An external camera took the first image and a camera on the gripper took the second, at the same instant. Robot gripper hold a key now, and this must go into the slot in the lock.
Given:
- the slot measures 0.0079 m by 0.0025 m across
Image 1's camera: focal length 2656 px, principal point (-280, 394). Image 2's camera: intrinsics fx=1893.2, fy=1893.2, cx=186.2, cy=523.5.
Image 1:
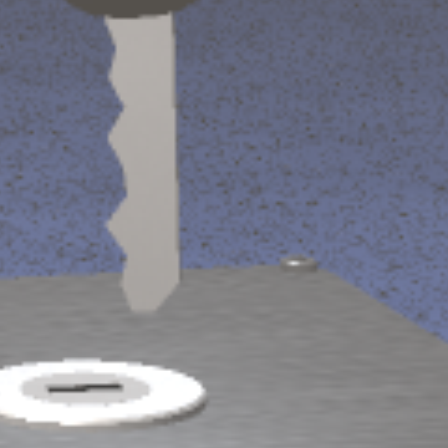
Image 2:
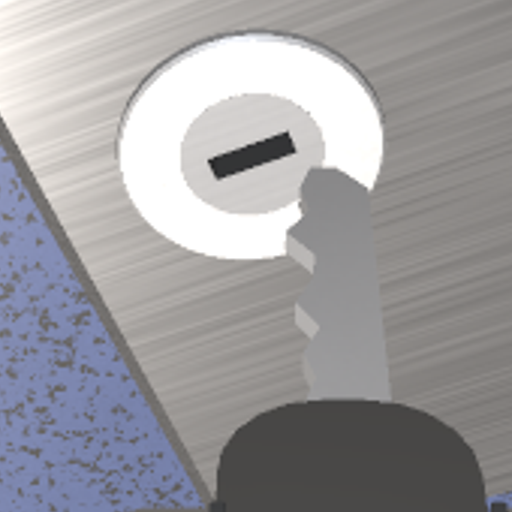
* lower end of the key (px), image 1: (144, 309)
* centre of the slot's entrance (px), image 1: (85, 388)
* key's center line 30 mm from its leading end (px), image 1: (135, 17)
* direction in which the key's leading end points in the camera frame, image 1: [0.07, 0.97, 0.25]
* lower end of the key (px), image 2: (322, 176)
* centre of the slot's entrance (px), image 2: (251, 155)
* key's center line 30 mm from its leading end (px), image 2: (341, 413)
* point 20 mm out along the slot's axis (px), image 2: (267, 295)
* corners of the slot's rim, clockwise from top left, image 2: (206, 159), (288, 130), (297, 152), (216, 180)
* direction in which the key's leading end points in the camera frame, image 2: [0.00, -0.73, 0.69]
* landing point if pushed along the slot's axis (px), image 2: (314, 125)
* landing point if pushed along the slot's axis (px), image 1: (143, 383)
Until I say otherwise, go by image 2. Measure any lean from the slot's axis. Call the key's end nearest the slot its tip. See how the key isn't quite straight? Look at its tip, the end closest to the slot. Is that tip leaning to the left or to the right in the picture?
Right
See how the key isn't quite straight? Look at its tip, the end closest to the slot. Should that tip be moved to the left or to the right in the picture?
Left
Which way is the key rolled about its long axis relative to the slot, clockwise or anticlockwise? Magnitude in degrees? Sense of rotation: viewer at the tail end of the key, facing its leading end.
clockwise, 21°
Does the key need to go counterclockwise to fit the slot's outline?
Yes
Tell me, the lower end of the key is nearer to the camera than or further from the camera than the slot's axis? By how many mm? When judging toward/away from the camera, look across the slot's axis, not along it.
nearer, 2.3 mm
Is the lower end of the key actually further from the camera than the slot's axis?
no
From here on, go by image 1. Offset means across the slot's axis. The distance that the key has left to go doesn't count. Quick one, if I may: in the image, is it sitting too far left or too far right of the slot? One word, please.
right
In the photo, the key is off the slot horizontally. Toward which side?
The right side
